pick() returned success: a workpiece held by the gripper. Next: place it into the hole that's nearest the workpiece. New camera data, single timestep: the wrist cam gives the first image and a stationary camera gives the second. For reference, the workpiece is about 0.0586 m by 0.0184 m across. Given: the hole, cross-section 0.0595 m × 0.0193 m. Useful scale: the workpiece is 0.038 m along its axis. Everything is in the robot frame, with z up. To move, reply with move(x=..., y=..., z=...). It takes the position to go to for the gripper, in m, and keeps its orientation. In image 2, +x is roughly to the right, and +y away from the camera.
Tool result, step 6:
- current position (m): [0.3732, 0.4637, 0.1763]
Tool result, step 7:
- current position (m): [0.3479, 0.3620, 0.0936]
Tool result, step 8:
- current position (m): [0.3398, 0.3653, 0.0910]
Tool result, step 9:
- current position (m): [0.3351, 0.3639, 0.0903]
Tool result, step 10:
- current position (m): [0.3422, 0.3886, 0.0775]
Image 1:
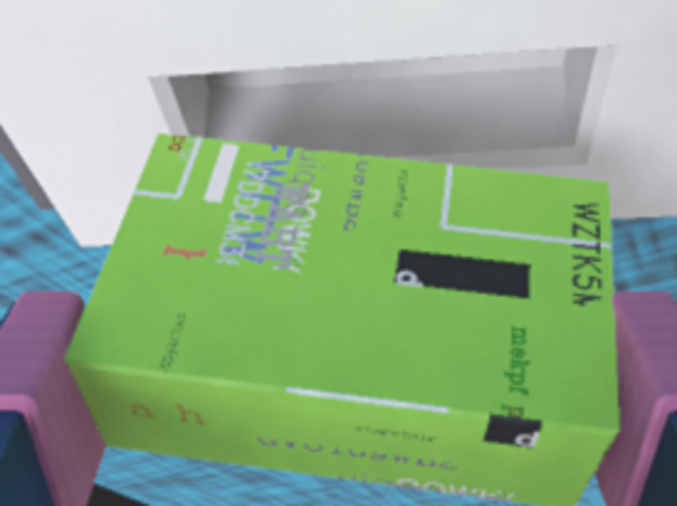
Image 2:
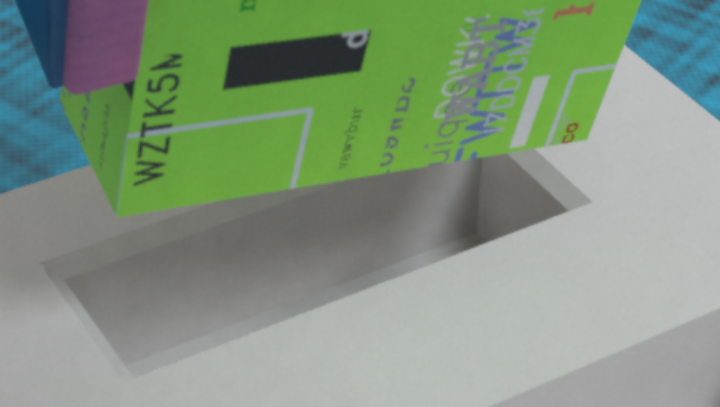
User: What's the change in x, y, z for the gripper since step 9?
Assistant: [0.0071, 0.0247, -0.0128]
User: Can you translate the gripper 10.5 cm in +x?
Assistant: move(x=0.4472, y=0.3886, z=0.0775)
